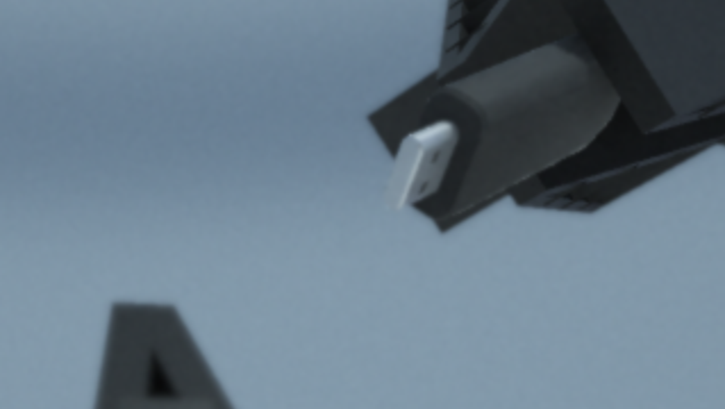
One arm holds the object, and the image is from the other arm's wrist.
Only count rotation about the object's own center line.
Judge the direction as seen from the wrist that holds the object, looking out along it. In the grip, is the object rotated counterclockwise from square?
No
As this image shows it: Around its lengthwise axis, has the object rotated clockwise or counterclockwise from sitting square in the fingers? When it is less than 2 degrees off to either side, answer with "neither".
Counterclockwise
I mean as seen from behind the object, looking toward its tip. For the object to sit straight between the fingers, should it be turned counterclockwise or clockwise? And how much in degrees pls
Counterclockwise, 32 degrees
